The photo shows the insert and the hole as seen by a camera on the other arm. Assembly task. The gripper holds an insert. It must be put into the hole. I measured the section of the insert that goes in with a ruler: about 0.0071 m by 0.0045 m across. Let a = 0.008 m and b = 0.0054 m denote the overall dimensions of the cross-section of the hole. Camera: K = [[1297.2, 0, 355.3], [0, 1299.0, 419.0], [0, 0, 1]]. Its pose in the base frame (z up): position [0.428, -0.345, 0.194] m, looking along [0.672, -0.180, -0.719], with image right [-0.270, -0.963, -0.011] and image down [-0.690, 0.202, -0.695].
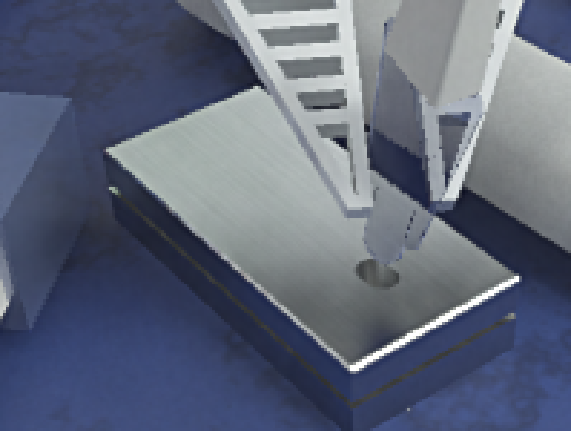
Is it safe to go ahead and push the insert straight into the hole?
No. Swing the insert's rear end 10 degrees left and 13 degrees to the far side, pivoting on its tip. Turn it 4 degrees counterclockwise, as seen from its rear end. Move the insert 0.5 mm left and 3.7 mm to the far side. Then guide it straight in.
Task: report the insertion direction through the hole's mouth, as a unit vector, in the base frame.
[0.00, 0.00, -1.00]
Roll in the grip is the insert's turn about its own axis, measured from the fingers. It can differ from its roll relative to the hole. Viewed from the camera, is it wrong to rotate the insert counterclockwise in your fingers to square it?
Yes
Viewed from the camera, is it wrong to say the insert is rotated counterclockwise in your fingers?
No
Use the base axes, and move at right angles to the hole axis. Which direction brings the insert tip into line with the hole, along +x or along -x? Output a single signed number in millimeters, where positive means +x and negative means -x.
3.7
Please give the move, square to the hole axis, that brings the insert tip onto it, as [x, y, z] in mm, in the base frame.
[3.7, -0.6, 0.0]
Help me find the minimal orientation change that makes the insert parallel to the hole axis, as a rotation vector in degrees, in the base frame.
[-6, 15, 0]
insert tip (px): (380, 250)
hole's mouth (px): (377, 273)
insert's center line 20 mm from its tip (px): (406, 161)
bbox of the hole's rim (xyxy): [354, 259, 399, 289]
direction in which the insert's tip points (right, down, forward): [-0.16, 0.51, 0.85]
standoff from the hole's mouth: 7.5 mm
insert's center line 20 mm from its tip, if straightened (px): (380, 138)
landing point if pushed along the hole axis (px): (380, 289)
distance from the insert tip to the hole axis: 3.8 mm
